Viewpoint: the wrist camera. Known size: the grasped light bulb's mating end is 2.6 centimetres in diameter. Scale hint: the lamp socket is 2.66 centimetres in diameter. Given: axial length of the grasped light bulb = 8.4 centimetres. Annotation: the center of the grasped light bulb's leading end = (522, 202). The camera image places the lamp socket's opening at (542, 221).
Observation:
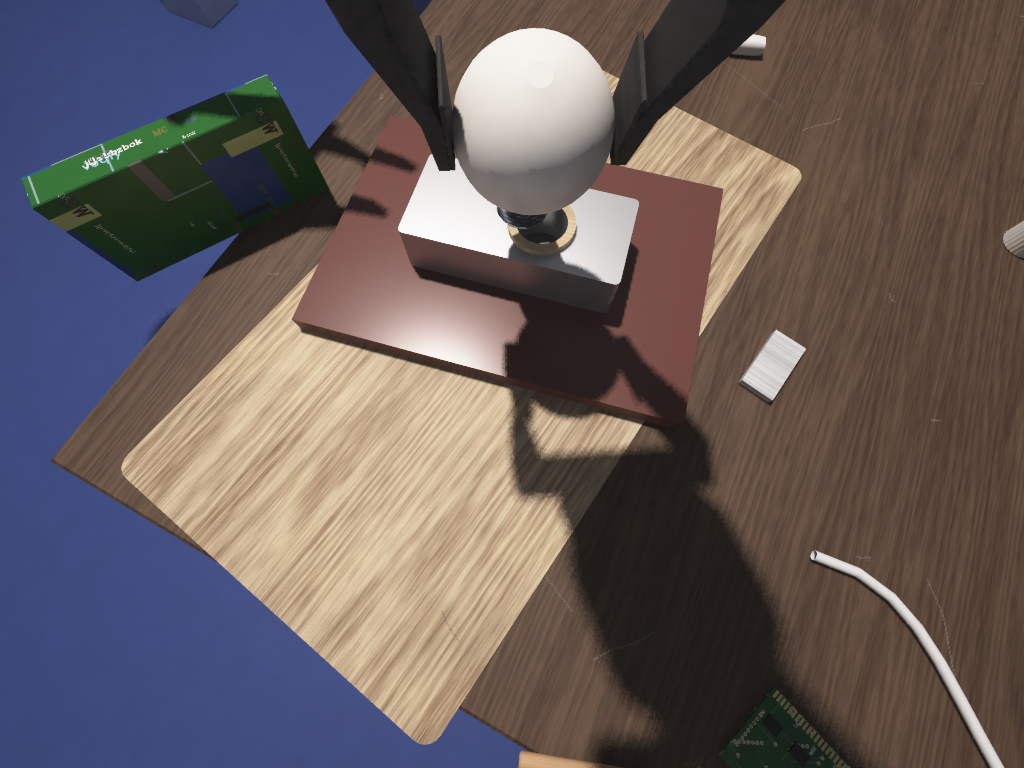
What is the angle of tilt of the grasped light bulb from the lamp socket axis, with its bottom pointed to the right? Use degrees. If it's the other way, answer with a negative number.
-3
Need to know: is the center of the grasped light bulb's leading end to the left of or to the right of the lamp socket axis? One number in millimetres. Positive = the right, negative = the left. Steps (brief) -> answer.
Bottom at (522, 202), lamp socket at (542, 221)
Gap along the axis ≈ 23.9 mm
Pushed straight in, it lands at (521, 235)
Its miss has a component of 19.7 px to the left
Scale that way ≈ 1.97 px/mm
Offset = 19.7 / 1.97 = 10.0 mm
So: -10.0
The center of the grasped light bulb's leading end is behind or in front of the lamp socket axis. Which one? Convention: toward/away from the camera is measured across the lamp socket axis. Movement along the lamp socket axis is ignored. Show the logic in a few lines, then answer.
Bottom at (522, 202), lamp socket at (542, 221)
Gap along the axis ≈ 23.9 mm
Pushed straight in, it lands at (521, 235)
Its miss has a component of 14.8 px toward the viewer
Scale that way ≈ 1.65 px/mm
Offset = 14.8 / 1.65 = 9.0 mm
So: in front
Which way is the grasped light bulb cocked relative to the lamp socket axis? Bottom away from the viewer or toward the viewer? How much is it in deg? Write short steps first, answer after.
Bottom at (522, 202)
50 mm back along its center line: (530, 142)
If it were straight, that would be at (525, 104)
The difference has a component of 32.5 px toward the viewer
At about 2.18 px/mm, that's 32.5 / 2.18 = 14.9 mm
Its top leans asin(14.9 / 50) = 17° that way, so its bottom points away from the viewer
So: 17° away
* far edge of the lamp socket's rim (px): (543, 200)
